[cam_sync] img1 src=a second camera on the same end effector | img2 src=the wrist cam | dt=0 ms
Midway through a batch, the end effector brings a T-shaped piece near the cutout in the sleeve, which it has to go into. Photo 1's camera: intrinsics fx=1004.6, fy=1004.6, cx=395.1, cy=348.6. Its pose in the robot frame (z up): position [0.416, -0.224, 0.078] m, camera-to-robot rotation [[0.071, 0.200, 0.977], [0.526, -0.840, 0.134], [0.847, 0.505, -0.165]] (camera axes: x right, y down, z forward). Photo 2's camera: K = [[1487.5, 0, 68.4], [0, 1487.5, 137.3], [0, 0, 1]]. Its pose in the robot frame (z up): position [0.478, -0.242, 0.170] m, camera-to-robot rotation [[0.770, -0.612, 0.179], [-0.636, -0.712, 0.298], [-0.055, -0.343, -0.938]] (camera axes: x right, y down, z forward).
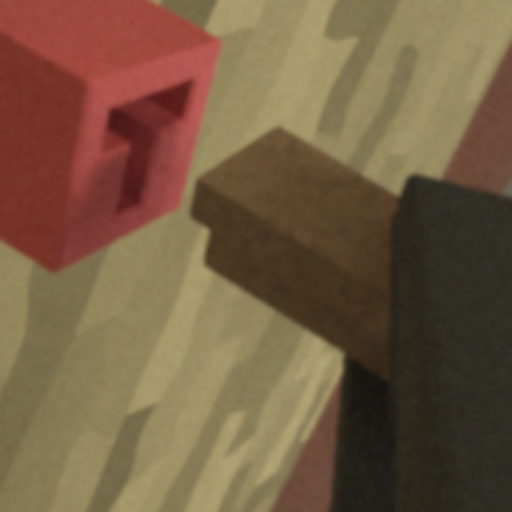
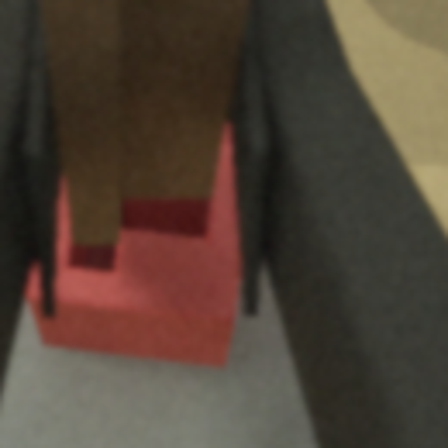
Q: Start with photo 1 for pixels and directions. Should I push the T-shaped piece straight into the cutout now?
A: Not yet. Twist the T-shaped piece 7° clockwise, as seen from its tail end. Then guide it straight in.
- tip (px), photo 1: x=223, y=203
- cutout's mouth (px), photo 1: x=142, y=155
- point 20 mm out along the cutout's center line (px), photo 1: x=316, y=258
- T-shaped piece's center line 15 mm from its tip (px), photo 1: x=356, y=284
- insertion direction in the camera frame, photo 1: [-0.85, -0.50, 0.17]
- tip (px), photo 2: x=141, y=178
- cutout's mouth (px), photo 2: x=142, y=209
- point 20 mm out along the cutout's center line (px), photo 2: x=139, y=139
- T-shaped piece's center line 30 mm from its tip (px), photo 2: x=146, y=47
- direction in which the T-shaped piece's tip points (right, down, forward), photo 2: [0.04, 0.34, 0.94]
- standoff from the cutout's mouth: 0.9 cm
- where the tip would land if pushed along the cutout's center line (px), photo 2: x=142, y=209
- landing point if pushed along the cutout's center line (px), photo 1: x=142, y=156
